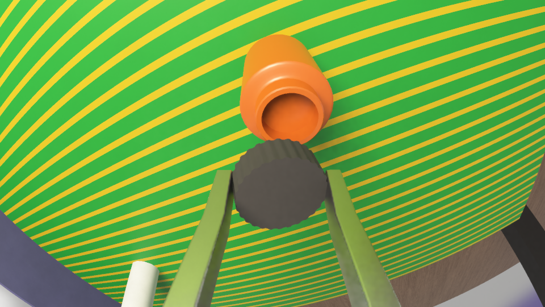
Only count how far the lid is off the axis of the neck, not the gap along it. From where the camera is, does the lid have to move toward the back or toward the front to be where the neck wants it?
front

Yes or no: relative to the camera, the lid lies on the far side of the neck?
Yes

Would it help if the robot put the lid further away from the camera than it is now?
No

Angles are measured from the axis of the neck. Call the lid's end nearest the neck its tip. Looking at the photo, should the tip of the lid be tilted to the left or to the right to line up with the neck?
To the right.

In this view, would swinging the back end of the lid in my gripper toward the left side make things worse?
No

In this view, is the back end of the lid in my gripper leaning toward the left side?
No

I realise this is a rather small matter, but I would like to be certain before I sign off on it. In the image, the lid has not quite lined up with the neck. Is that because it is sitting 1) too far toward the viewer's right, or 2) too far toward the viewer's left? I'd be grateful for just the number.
2

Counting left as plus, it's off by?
13.3 mm
